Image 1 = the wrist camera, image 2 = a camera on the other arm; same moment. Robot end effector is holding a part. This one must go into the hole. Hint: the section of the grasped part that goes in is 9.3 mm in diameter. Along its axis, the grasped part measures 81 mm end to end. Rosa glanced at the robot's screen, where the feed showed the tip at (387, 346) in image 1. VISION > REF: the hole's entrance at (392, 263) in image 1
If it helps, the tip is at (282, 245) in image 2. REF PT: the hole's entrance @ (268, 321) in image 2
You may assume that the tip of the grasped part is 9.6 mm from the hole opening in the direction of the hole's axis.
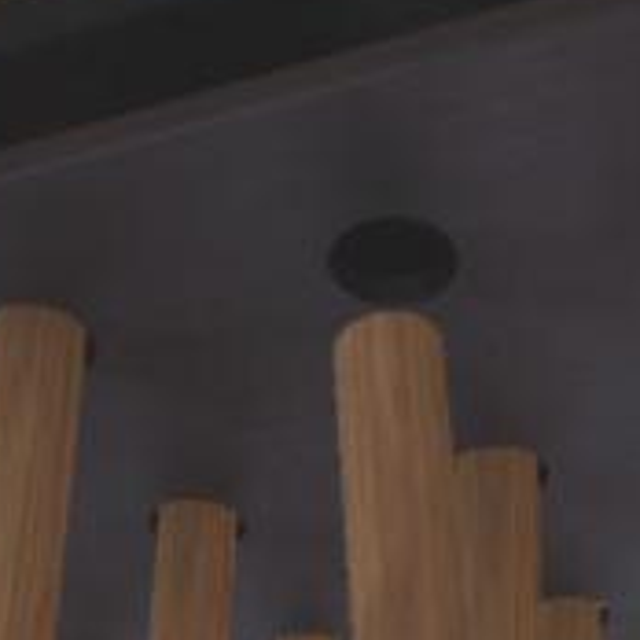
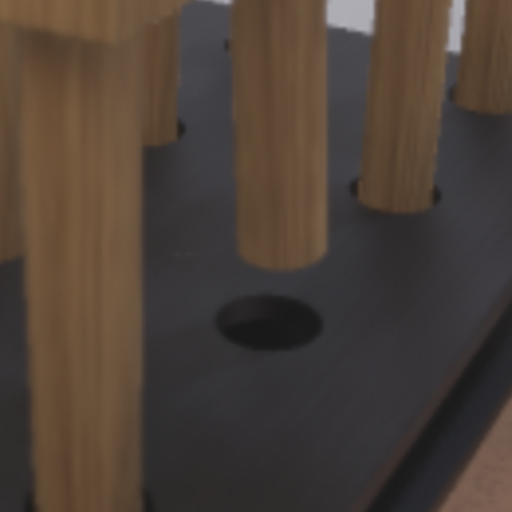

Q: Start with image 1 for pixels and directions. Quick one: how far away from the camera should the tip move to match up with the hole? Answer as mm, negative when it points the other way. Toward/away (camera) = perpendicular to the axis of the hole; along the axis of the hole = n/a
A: 1
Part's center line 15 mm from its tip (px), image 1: (399, 498)
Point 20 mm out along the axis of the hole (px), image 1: (387, 456)
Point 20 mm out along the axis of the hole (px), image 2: (278, 152)
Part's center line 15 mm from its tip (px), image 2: (280, 116)
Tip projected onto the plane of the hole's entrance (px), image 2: (277, 324)
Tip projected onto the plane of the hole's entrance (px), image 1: (390, 255)
